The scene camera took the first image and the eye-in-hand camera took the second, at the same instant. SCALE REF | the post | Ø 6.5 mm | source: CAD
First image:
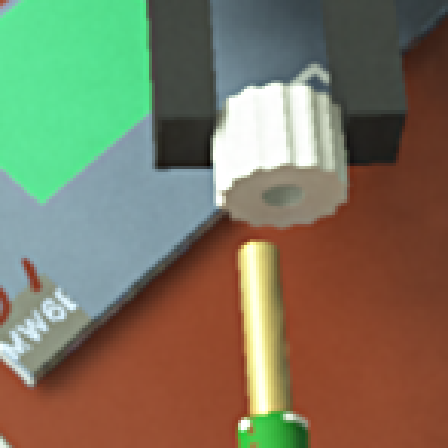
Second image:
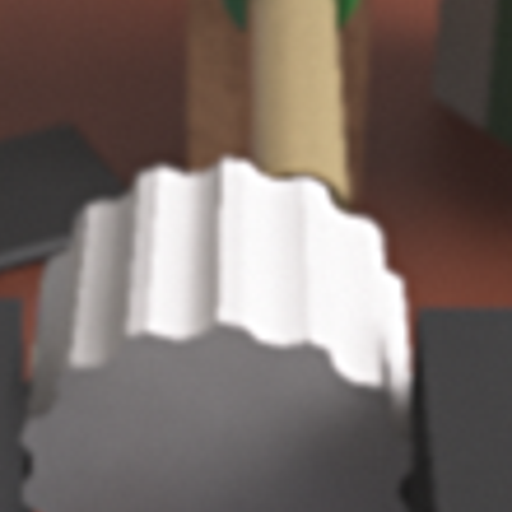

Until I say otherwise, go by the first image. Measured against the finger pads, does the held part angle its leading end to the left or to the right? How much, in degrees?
0°
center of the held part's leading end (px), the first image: (283, 195)
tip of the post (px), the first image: (259, 252)
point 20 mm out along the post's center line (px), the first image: (250, 143)
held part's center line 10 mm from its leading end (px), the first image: (278, 141)
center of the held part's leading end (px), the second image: (220, 310)
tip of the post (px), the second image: (296, 214)
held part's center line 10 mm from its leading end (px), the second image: (218, 422)
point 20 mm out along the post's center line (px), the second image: (301, 424)
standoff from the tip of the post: 10.1 mm
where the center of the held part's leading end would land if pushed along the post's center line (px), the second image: (223, 211)
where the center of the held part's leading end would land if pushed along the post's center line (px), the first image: (288, 251)
